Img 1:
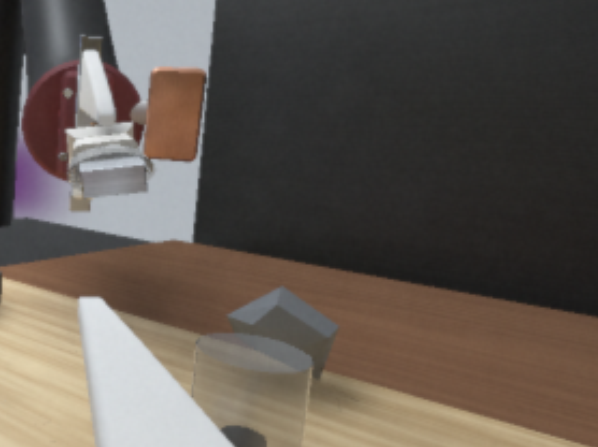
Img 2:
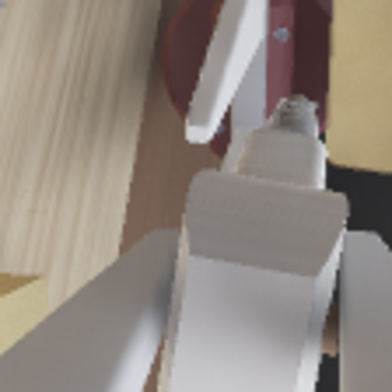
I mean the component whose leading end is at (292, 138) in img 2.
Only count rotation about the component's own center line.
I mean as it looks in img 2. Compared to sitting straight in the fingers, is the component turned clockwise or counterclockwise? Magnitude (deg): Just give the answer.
10 degrees clockwise
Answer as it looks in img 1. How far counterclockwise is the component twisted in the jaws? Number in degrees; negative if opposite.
+10
